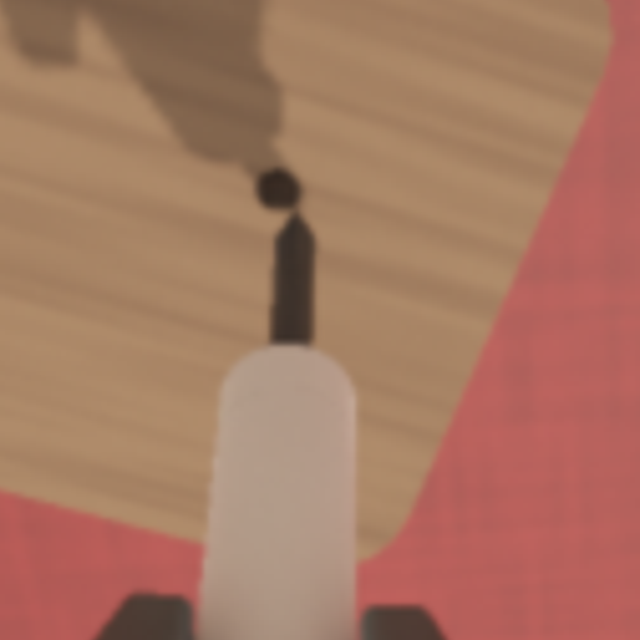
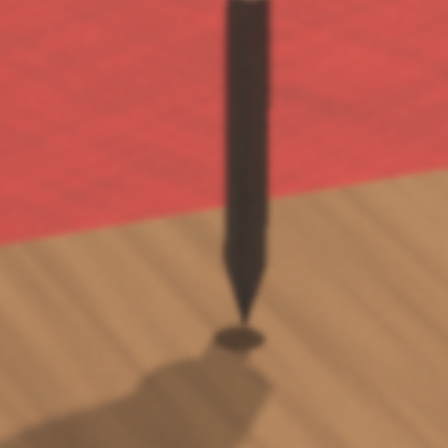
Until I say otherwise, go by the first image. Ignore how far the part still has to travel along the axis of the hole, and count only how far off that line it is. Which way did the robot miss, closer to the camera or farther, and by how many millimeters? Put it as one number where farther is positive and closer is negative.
+2.0 mm

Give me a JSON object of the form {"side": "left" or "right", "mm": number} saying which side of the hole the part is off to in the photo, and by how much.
{"side": "right", "mm": 1.8}
